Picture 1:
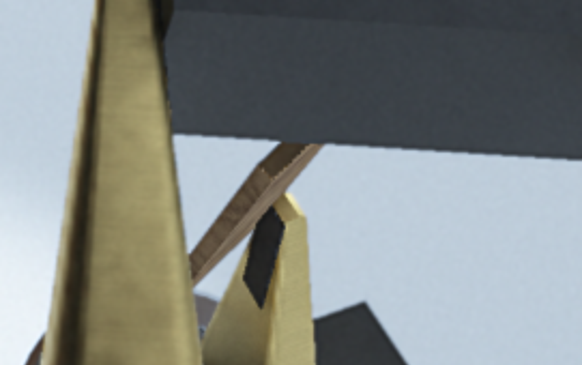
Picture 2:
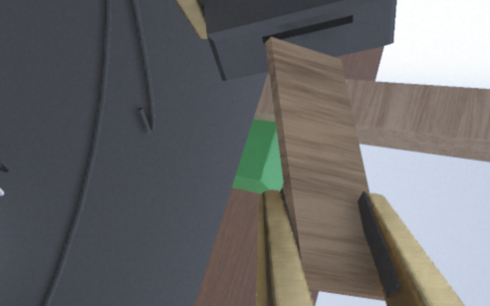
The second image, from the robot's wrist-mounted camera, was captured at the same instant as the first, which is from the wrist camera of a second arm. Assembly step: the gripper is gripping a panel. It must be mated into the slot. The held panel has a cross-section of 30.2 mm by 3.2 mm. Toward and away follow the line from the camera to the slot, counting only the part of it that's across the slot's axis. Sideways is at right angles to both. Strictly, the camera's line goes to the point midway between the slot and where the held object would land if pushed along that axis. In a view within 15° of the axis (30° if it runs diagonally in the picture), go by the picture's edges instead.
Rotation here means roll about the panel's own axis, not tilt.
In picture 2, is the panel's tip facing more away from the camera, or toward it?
away
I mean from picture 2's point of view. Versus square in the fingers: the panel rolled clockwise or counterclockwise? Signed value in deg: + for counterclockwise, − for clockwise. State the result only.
-22
